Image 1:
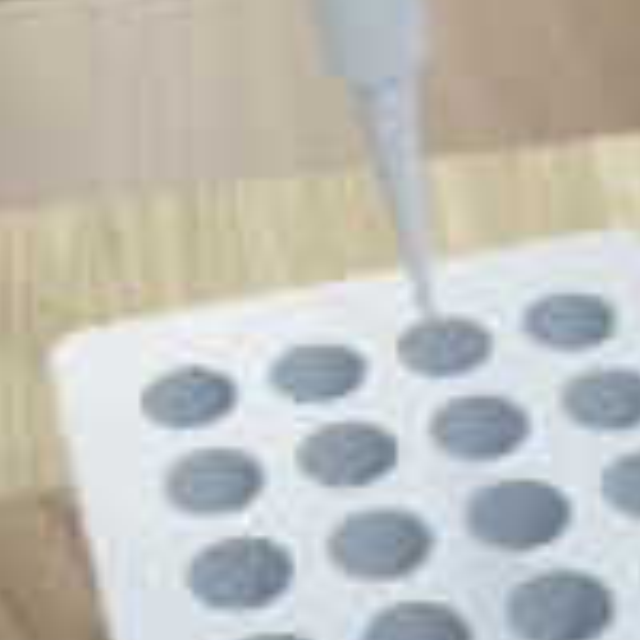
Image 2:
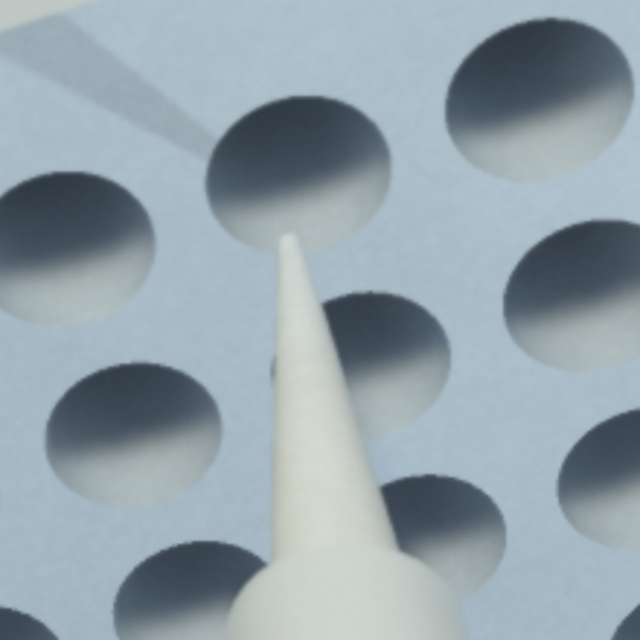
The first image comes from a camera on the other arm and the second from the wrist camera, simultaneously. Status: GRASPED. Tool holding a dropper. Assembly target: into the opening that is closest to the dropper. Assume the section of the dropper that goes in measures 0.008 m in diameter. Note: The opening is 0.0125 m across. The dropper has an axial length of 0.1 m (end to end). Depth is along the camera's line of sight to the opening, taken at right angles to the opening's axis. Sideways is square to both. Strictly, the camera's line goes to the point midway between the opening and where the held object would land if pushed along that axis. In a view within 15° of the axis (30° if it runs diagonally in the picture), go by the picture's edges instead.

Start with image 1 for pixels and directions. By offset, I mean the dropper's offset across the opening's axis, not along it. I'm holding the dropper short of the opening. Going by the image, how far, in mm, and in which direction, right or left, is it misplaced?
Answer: 1.8 mm, left
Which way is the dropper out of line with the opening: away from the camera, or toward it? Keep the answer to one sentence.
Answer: It is out of line toward the camera.
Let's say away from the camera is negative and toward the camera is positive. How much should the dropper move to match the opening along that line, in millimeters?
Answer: -1.3 mm
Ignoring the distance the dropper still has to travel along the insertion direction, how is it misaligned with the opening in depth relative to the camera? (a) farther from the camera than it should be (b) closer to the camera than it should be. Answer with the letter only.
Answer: b
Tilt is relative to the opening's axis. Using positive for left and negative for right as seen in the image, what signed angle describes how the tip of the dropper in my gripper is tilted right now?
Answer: -6°
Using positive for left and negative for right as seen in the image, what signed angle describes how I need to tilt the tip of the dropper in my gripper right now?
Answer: 6°
